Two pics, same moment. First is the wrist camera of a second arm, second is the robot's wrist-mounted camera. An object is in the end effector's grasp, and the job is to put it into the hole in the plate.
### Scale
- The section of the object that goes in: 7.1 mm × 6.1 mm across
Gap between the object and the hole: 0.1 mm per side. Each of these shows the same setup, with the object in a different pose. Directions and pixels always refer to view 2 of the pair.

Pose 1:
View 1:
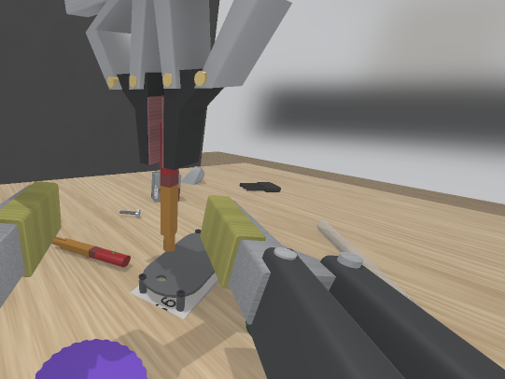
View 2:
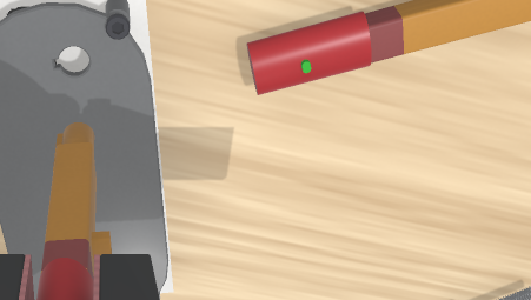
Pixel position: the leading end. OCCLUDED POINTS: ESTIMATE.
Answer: [78, 135]
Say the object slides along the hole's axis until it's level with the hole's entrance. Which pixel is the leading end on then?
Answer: [81, 99]
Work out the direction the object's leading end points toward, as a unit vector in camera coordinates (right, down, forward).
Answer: [0.00, -0.58, 0.81]
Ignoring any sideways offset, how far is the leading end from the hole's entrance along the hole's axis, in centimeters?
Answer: 1.6 cm

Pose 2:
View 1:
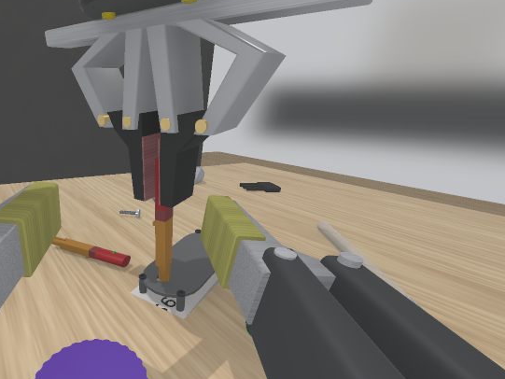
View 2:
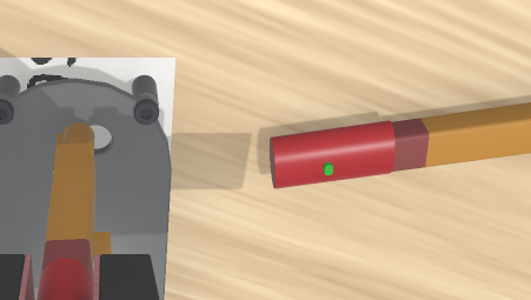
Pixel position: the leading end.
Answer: [78, 135]
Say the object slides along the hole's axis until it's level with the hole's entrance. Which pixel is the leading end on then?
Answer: [79, 131]
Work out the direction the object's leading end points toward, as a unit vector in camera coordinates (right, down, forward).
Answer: [0.00, -0.58, 0.81]
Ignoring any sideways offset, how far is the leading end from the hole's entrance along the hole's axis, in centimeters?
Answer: 0.2 cm
